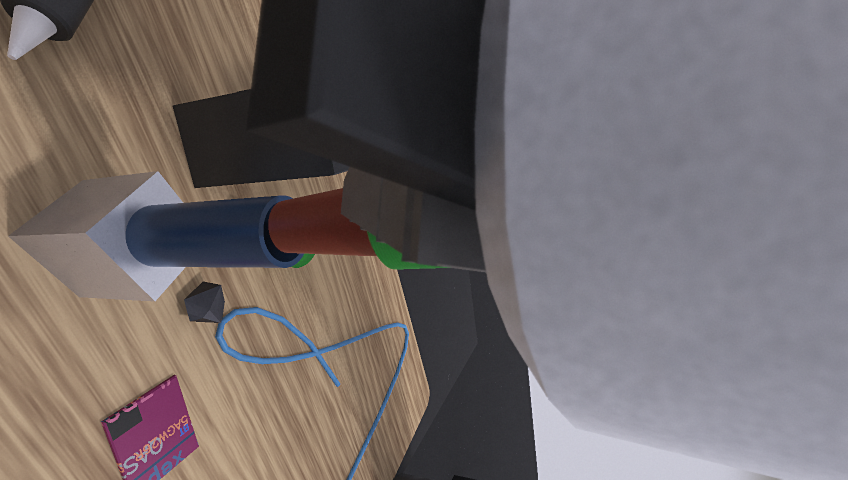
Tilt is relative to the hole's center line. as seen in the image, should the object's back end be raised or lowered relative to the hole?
it should be lowered.
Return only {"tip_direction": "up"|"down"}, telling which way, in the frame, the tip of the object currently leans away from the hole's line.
{"tip_direction": "down"}
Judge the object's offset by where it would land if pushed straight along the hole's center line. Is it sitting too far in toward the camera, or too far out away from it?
Too far in toward the camera
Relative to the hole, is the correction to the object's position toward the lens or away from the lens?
Away from the lens
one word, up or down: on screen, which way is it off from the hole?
up
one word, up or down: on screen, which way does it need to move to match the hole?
down
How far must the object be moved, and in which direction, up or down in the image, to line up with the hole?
1 mm down
